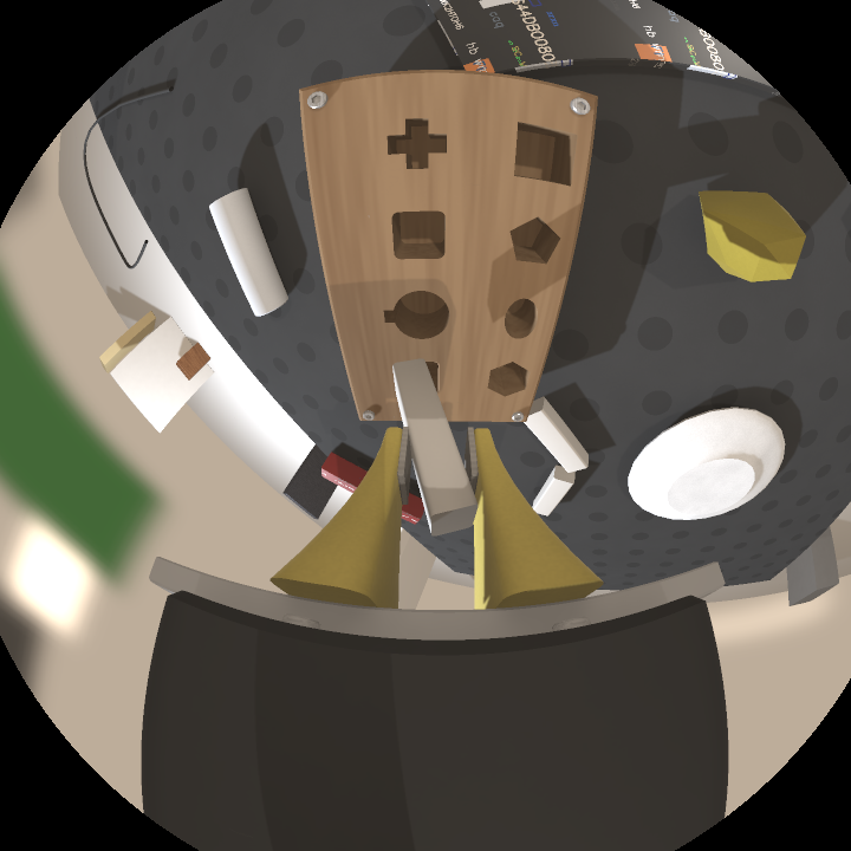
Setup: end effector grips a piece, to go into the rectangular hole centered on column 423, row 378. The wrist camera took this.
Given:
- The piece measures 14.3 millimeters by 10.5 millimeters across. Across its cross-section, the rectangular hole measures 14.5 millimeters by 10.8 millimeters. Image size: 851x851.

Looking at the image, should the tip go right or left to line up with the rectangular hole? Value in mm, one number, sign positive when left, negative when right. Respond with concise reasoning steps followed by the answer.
Tip at x=410, y=377, rectangular hole at x=423, y=378
Gap along the axis ≈ 9.5 mm
Pushed straight in, it lands at x=412, y=360
Its miss has a component of 13.1 px left
Scale that way ≈ 2.78 px/mm
Offset = 13.1 / 2.78 = 4.7 mm
Answer: -4.7

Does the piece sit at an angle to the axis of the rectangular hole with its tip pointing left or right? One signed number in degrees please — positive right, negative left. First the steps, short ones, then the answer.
Tip at x=410, y=377
50 mm back along its center line: x=452, y=519
If it were straight, that would be at x=395, y=524
The difference has a component of 56.7 px right
At about 4.39 px/mm, that's 56.7 / 4.39 = 12.9 mm
Its rear end leans asin(12.9 / 50) = 15° that way, so its tip points left
Answer: -15

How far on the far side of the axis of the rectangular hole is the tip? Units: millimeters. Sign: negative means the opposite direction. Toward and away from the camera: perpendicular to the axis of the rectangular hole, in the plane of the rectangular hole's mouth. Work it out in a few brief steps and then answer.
Tip at x=410, y=377, rectangular hole at x=423, y=378
Gap along the axis ≈ 9.5 mm
Pushed straight in, it lands at x=412, y=360
Its miss has a component of 17.2 px towards the camera
Scale that way ≈ 2.14 px/mm
Offset = 17.2 / 2.14 = 8.0 mm
Answer: -8.0

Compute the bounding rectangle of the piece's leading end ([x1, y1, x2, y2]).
[392, 357, 426, 395]

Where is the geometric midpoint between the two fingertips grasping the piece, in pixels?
x=438, y=443

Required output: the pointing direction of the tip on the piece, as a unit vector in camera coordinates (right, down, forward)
[-0.25, -0.76, 0.60]

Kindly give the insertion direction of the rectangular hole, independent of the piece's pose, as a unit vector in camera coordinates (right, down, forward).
[0.01, -0.78, 0.63]

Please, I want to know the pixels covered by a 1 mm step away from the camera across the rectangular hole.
2.0

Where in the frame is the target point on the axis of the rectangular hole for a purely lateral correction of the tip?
x=422, y=396
